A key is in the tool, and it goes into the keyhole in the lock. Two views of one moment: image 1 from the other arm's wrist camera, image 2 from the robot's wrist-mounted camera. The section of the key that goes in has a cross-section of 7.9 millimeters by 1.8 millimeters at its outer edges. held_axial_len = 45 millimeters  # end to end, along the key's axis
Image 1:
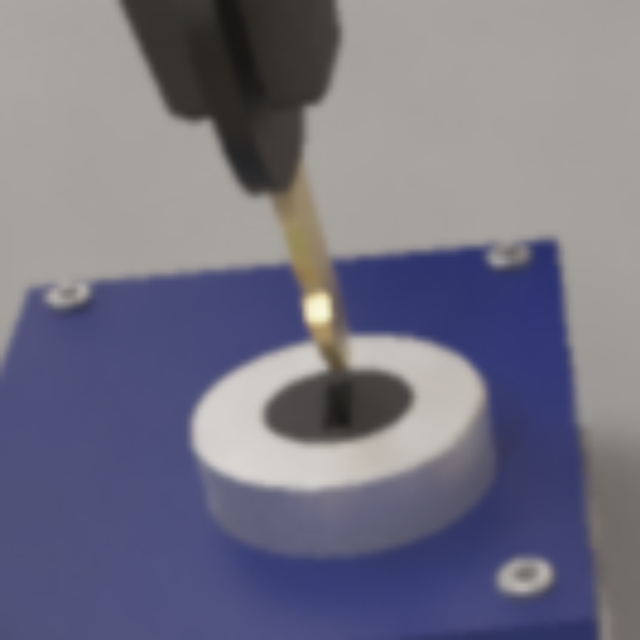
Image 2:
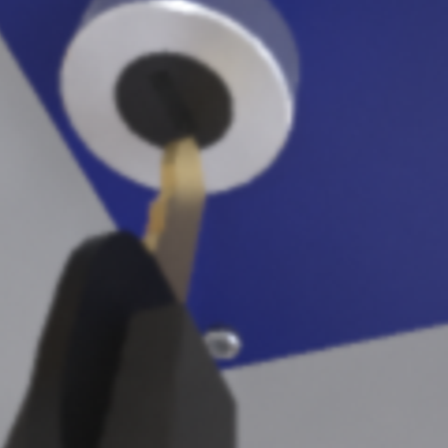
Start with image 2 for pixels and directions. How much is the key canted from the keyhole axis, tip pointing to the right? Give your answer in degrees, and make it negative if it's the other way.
-3.2
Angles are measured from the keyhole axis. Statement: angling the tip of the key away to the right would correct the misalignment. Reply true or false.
true
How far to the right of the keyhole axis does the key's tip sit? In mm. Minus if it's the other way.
3.1
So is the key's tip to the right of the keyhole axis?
Yes
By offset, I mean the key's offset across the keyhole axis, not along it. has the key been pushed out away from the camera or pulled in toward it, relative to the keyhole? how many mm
pushed out away from the camera, 3.9 mm
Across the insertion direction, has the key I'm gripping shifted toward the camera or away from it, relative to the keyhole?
It has shifted away from the camera.
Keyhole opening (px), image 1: (338, 405)
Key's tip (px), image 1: (340, 363)
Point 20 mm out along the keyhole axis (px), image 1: (294, 195)
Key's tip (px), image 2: (188, 147)
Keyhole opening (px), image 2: (173, 102)
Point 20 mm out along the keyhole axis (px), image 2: (124, 250)
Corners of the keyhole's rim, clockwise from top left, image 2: (146, 75), (166, 69), (200, 129), (180, 135)
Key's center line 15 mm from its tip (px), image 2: (165, 256)
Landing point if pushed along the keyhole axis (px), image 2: (191, 137)
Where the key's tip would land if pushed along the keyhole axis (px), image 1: (343, 378)
